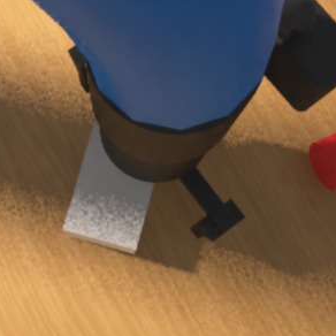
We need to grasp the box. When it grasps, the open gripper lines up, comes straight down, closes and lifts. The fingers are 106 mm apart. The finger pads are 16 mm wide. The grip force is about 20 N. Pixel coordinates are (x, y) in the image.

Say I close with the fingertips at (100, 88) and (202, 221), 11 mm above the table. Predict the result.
It slips out as the fingers close.
